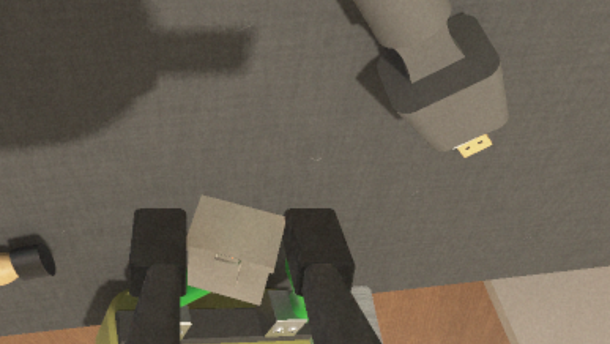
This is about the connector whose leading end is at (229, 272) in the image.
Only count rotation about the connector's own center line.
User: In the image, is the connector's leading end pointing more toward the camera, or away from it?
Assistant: away
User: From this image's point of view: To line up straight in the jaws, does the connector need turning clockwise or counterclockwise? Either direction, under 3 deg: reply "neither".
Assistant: counterclockwise
